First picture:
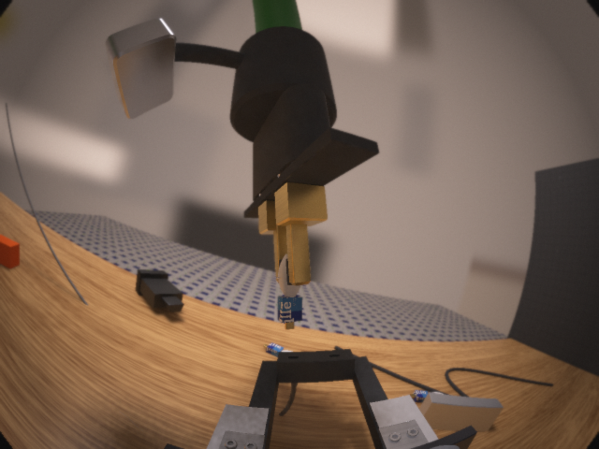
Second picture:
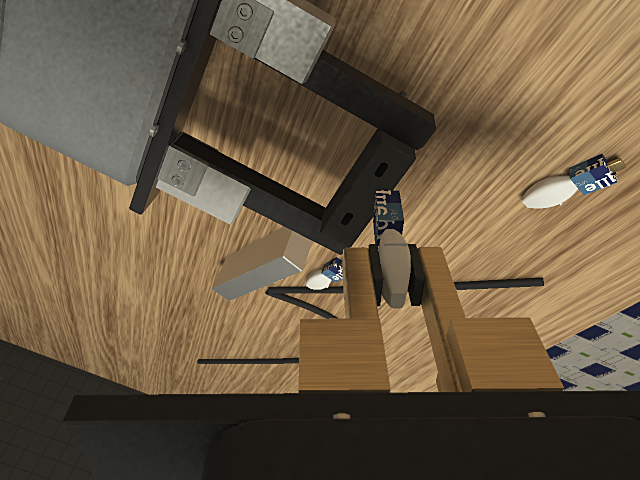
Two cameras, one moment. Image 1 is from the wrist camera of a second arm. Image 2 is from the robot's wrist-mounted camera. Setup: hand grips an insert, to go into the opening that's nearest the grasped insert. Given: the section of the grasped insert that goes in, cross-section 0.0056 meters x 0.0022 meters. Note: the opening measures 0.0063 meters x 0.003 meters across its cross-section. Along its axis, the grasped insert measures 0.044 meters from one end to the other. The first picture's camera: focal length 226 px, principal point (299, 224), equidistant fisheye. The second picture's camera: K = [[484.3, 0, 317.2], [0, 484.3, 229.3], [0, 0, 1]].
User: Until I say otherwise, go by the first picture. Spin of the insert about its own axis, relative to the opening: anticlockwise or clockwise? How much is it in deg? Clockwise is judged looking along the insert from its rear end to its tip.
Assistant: Anticlockwise, 27°
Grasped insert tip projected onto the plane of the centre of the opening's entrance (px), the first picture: (290, 357)
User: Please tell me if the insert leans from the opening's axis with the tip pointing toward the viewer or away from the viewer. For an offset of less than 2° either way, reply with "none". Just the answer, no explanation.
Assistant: Toward
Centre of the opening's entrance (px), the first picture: (293, 357)
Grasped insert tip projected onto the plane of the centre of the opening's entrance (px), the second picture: (384, 167)
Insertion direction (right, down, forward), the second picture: [0.10, -0.58, 0.81]
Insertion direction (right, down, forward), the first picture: [0.03, 1.00, -0.07]
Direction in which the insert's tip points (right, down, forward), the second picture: [0.03, -0.65, 0.76]
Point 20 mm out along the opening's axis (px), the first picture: (292, 328)
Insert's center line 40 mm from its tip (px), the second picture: (395, 288)
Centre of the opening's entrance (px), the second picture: (381, 169)
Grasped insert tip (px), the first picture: (289, 328)
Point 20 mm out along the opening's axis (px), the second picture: (381, 199)
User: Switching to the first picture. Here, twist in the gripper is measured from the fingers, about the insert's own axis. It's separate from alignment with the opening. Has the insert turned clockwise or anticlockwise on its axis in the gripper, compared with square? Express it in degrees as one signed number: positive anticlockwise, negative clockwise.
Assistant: 0
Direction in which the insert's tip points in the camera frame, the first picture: [-0.02, 0.99, -0.17]
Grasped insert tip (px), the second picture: (384, 196)
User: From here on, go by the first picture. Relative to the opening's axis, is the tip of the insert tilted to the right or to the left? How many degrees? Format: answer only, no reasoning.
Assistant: Left, 3°
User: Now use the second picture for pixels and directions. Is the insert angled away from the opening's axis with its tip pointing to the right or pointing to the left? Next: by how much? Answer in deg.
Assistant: Left, 4°
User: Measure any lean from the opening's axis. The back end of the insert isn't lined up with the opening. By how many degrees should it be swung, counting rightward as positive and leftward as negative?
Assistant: -4°
